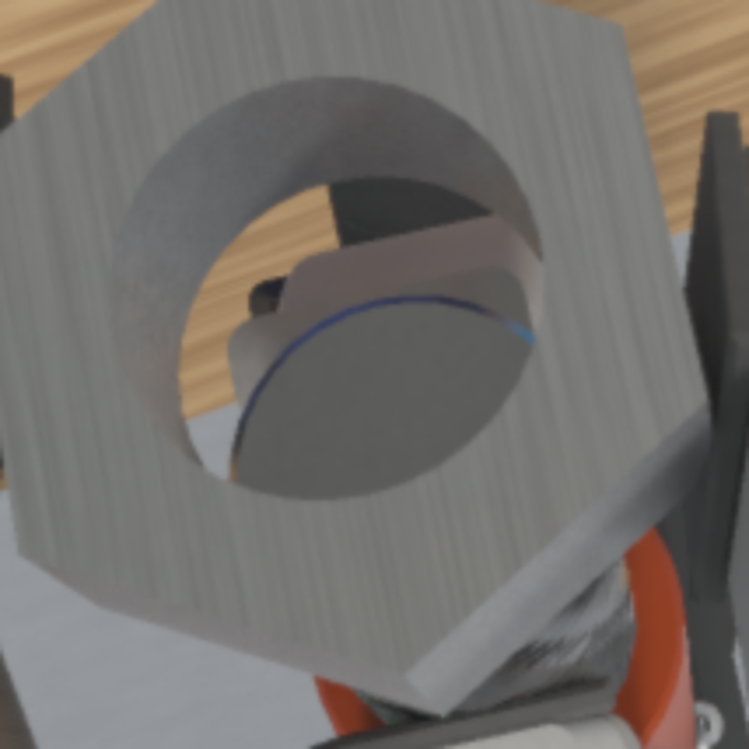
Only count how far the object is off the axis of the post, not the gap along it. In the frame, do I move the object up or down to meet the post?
down
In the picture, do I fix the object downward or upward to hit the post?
Fix it downward in the picture.
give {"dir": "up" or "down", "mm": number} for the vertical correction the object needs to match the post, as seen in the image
{"dir": "down", "mm": 5.6}
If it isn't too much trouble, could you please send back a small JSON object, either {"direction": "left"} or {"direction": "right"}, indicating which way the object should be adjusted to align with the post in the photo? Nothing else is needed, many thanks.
{"direction": "right"}
